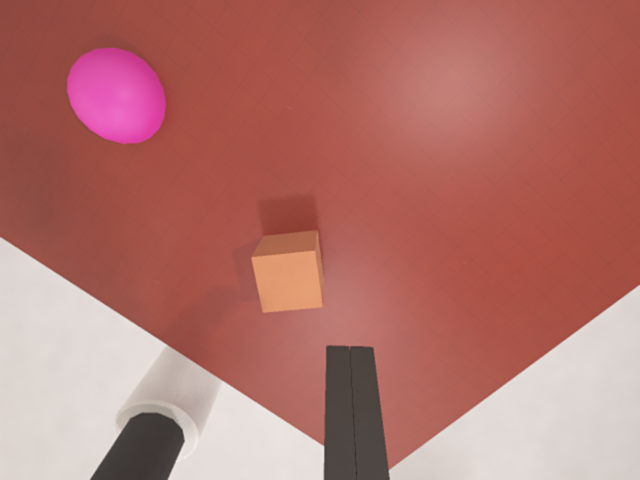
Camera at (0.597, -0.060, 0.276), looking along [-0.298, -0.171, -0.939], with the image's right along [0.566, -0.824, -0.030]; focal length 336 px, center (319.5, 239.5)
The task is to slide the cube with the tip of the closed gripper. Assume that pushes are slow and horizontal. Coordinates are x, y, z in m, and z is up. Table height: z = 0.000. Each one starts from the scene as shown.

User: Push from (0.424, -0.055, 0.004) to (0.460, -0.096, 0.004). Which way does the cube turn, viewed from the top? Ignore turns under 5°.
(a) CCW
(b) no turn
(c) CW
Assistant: a

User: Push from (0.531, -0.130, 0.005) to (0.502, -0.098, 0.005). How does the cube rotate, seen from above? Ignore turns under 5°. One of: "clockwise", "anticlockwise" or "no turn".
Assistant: anticlockwise

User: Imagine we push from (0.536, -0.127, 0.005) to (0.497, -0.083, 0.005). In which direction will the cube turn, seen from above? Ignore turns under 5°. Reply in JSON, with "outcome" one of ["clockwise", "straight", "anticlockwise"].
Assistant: {"outcome": "anticlockwise"}

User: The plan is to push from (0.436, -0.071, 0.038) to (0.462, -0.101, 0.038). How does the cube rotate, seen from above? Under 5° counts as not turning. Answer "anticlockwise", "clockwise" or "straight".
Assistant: anticlockwise
